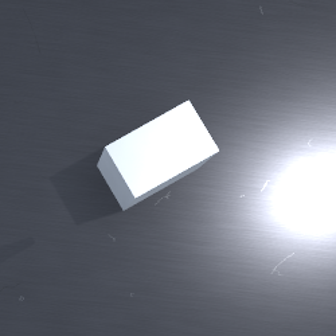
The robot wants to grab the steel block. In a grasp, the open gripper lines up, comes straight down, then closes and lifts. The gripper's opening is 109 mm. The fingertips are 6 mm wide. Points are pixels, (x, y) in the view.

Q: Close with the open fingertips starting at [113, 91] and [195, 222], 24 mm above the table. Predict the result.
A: It's held firmly, and lifts cleanly.
